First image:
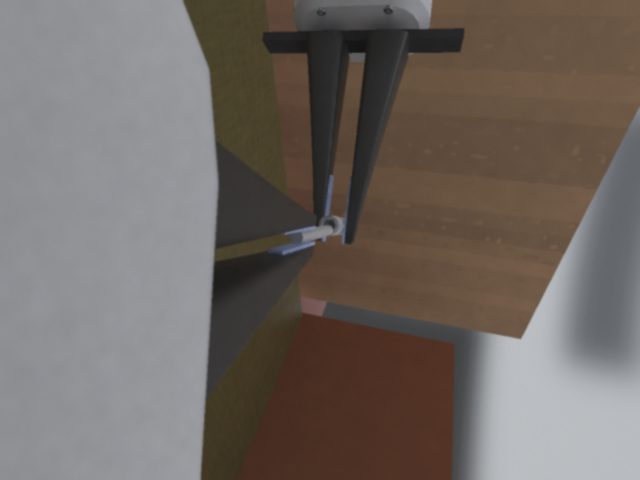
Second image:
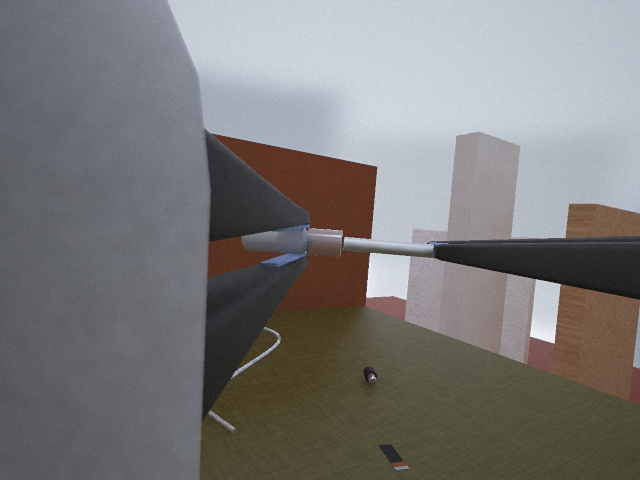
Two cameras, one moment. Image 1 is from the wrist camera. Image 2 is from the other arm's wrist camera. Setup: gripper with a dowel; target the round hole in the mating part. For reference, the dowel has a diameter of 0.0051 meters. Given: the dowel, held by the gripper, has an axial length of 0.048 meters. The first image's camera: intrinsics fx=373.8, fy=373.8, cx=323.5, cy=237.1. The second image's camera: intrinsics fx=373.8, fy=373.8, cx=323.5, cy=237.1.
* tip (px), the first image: x=327, y=230
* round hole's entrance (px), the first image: x=328, y=225
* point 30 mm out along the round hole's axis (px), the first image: x=313, y=224
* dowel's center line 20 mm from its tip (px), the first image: x=316, y=232
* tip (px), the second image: x=343, y=243
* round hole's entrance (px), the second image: x=341, y=243
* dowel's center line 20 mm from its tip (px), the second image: x=397, y=248
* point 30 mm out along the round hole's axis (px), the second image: x=424, y=249
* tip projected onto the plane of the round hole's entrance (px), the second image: x=341, y=243
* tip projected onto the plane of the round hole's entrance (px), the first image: x=328, y=230
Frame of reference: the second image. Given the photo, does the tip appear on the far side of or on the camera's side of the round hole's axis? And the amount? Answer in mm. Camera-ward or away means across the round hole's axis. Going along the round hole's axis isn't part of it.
2.4 mm to the far side
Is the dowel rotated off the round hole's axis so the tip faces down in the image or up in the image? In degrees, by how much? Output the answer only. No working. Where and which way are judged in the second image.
1° up
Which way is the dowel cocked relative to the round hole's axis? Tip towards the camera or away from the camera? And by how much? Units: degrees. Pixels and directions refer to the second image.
3° towards
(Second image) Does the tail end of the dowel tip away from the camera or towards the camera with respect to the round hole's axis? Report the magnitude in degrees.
3° away
